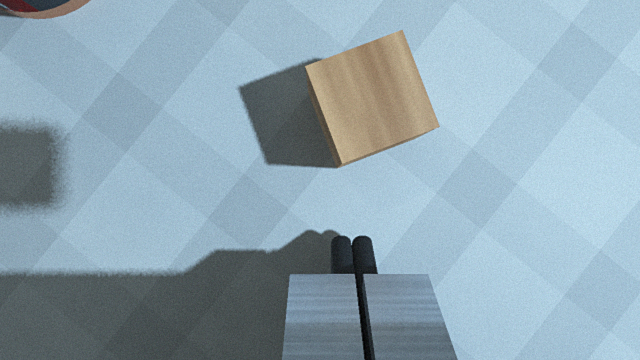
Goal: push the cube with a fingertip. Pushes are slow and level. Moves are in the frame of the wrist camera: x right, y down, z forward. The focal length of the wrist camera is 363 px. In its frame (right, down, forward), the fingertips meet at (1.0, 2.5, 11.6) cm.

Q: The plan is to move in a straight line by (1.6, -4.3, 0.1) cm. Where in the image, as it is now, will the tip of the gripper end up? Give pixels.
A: (401, 124)

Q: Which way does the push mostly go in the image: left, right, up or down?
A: up

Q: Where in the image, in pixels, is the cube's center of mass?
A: (365, 107)

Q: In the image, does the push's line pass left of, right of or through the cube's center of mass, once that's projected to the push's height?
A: Right of it

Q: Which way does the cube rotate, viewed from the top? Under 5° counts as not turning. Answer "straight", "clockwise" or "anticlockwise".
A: anticlockwise
